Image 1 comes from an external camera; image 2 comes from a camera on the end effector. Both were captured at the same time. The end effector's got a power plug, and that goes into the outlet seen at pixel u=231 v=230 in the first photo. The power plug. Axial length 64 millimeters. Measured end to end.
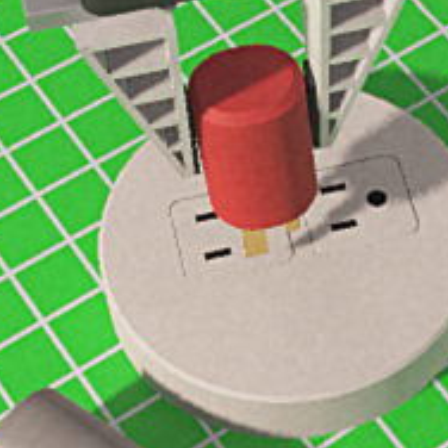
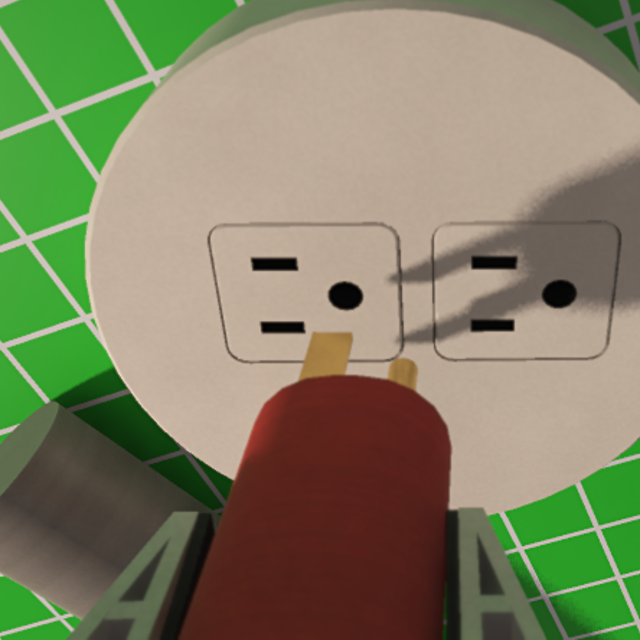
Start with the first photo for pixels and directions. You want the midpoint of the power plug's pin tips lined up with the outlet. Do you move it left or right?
Left

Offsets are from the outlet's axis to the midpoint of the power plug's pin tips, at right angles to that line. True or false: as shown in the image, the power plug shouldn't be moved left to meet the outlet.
False

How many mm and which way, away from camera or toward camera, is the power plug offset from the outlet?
7.1 mm toward the camera.

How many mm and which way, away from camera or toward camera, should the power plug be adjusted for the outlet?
7.1 mm away from the camera.

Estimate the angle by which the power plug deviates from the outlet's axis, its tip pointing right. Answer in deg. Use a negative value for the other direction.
+3

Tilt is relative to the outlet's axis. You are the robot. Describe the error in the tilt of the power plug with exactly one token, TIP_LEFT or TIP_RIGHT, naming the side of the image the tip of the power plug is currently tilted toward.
TIP_RIGHT

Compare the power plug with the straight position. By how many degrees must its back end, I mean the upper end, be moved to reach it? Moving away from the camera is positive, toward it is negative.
-3°

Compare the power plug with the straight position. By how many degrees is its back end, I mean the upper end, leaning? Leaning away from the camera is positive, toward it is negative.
+3°

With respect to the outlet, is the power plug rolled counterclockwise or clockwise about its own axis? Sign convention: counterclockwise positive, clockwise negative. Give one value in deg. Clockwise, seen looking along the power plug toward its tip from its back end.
0
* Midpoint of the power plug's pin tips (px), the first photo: (271, 230)
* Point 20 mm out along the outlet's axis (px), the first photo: (226, 190)
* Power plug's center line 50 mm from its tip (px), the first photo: (250, 114)
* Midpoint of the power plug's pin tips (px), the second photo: (367, 367)
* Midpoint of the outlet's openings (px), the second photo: (309, 296)
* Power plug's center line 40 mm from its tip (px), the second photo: (329, 563)
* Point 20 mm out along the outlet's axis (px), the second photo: (292, 374)
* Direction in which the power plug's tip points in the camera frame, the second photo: [0.01, -0.48, 0.88]
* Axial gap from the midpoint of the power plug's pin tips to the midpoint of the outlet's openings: 8.5 mm
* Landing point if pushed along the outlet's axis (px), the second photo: (371, 335)
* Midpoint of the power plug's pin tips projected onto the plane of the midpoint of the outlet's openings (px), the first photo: (272, 247)
